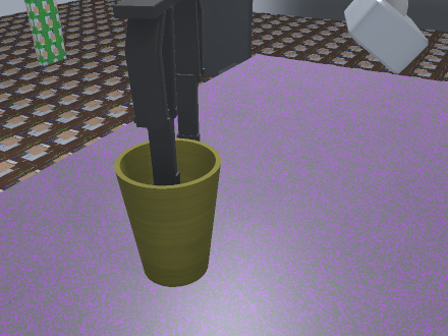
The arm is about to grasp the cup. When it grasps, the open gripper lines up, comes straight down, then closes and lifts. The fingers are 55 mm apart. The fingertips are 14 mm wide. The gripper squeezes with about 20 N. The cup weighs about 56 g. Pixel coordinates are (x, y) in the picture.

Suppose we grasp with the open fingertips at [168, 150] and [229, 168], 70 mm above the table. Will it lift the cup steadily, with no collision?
No
